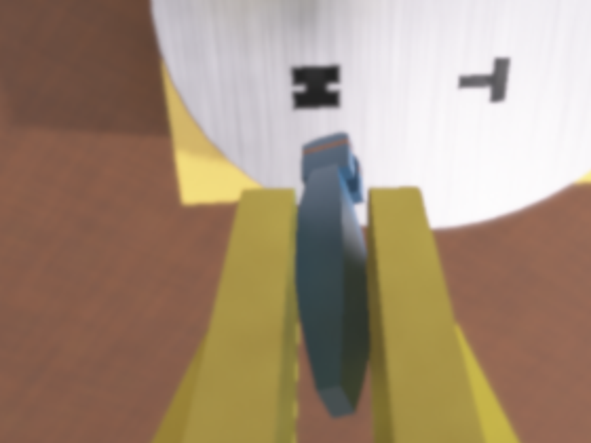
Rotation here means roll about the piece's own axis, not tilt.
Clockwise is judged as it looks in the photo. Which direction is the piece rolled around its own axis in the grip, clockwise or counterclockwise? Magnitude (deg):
Counterclockwise, 18 deg
